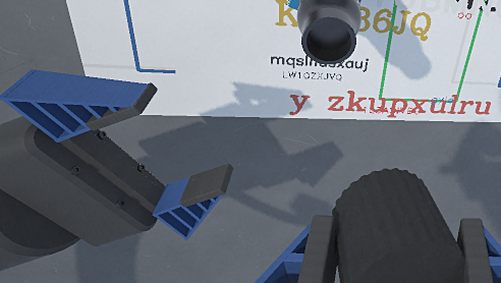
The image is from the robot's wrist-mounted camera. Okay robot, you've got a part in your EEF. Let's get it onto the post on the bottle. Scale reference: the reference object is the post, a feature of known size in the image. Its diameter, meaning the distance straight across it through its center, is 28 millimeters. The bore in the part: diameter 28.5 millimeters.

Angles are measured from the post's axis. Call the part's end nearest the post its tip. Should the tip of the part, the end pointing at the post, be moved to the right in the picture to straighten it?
Yes
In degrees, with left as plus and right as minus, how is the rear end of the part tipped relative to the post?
-8°
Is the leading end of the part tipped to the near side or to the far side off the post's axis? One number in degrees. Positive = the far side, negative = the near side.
+10
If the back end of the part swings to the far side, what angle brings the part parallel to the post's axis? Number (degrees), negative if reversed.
+10
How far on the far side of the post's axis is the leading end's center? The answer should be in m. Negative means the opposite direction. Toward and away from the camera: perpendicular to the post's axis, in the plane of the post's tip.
+0.0129
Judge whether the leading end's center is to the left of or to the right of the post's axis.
right
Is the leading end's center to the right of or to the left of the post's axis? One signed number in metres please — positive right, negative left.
+0.0165
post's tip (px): [329, 42]
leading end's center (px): [381, 211]
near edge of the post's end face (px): [327, 18]
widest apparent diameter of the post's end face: 53 px
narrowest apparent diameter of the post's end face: 46 px
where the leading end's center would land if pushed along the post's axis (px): [362, 61]
